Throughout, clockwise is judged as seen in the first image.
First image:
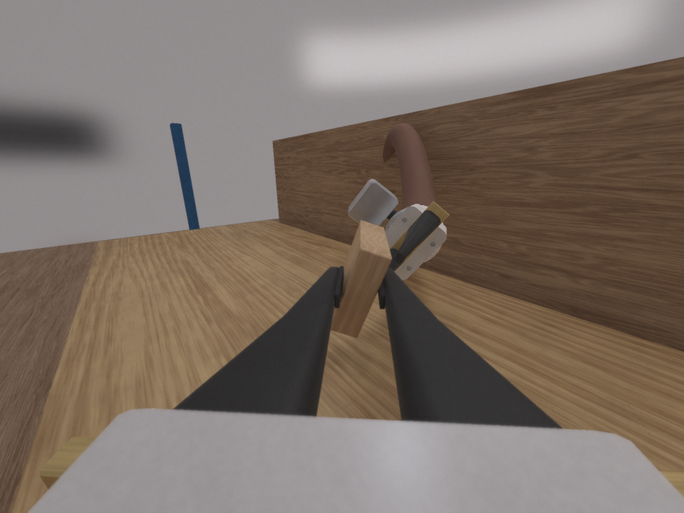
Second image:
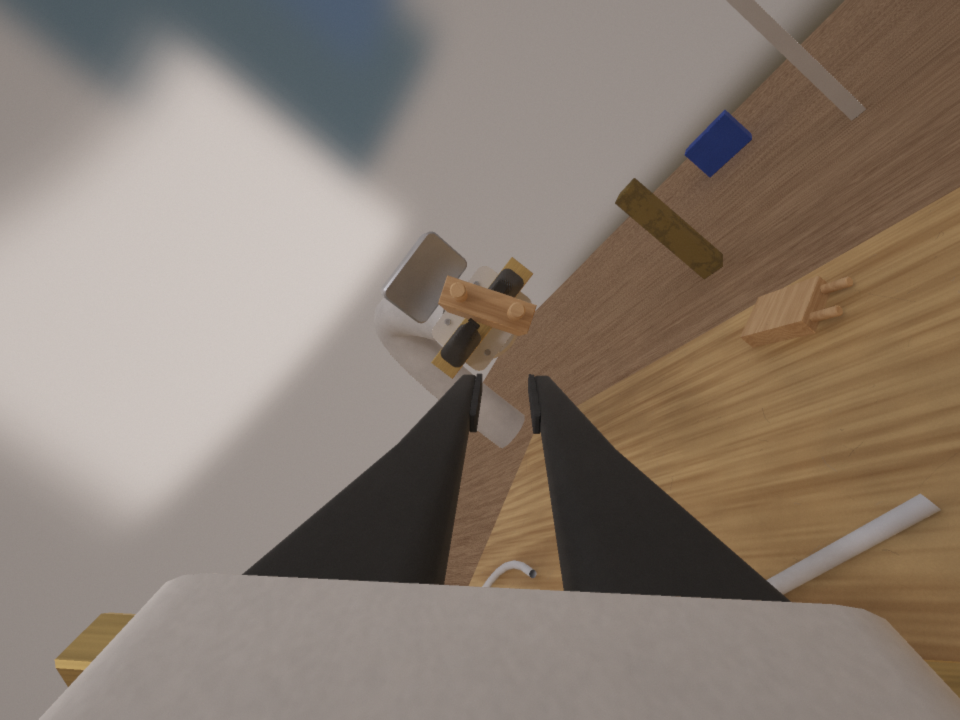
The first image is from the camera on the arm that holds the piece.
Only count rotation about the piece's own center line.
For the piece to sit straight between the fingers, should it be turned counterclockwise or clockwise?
counterclockwise
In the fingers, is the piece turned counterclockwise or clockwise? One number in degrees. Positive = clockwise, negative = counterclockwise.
19
